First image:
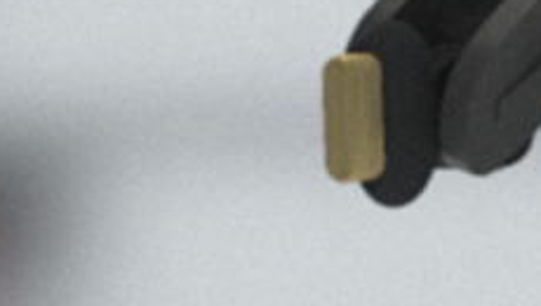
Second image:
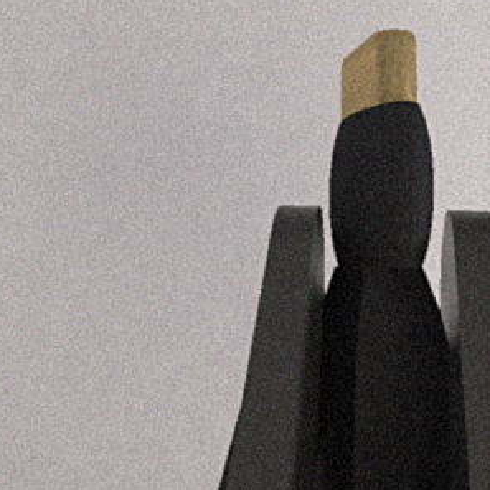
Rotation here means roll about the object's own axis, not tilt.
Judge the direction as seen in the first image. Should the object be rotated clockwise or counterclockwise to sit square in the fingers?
clockwise
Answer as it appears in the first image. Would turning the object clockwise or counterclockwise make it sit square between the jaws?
clockwise
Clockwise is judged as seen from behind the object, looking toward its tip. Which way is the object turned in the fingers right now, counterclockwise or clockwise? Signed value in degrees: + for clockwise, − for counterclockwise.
19
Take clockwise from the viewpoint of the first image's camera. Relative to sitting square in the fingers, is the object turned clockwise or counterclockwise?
counterclockwise
